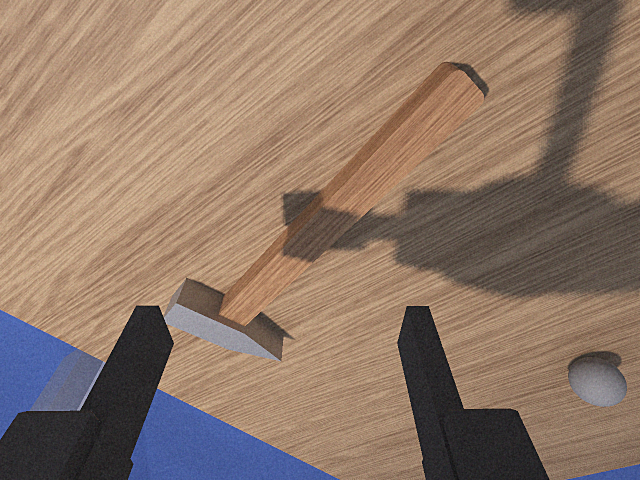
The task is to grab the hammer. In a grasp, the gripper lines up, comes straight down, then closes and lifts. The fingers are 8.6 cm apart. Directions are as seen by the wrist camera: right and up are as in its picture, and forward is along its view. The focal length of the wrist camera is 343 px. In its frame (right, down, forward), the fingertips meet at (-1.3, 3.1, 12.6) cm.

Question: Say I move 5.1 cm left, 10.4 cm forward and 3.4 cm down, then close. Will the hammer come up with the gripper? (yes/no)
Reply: no
